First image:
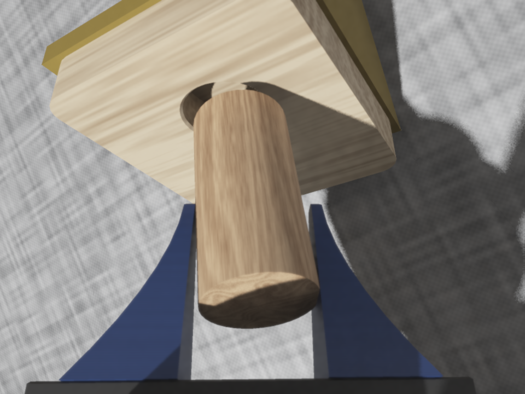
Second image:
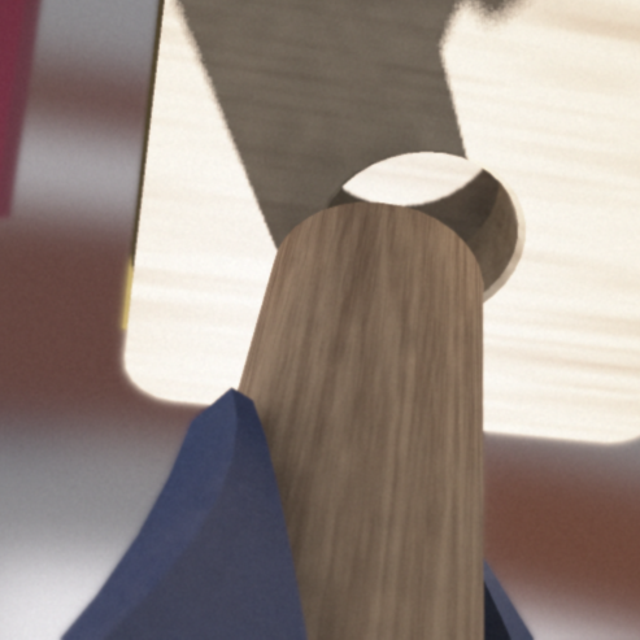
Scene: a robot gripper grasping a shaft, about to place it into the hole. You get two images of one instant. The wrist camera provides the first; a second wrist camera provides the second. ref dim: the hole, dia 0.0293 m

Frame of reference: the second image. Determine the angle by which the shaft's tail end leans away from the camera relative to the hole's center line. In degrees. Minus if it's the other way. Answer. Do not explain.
1

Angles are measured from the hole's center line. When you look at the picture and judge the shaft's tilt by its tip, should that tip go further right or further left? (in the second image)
The tip should go further left.

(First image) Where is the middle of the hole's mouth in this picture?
(226, 113)

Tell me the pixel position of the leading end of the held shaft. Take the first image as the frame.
(240, 126)

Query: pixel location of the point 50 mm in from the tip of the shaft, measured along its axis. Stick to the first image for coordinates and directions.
(255, 264)

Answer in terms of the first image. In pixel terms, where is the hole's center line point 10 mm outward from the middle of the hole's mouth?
(225, 138)

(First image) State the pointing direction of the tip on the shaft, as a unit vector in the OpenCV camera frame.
[-0.11, -0.78, 0.62]

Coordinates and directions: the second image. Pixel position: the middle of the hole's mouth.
(419, 243)

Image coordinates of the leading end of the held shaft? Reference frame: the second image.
(376, 288)

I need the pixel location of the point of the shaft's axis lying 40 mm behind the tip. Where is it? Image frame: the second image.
(341, 543)

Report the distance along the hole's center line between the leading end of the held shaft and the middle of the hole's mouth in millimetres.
9.3 mm

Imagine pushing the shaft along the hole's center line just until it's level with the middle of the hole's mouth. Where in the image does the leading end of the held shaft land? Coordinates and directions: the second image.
(370, 248)

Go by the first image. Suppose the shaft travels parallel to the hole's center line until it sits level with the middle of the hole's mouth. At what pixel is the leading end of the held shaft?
(240, 103)
